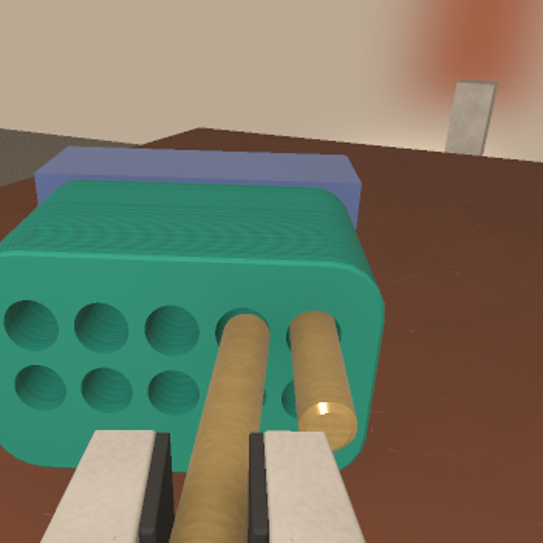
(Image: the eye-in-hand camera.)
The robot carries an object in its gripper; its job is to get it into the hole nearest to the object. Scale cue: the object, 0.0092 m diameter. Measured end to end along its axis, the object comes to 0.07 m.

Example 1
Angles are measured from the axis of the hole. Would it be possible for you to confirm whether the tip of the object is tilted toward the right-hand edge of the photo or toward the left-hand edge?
It is tilted toward the right-hand edge.
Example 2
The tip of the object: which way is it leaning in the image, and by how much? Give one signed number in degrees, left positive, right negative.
-3°
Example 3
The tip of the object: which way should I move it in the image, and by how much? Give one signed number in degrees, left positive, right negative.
3°
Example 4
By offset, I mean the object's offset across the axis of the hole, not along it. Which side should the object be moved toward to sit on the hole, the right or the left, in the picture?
left
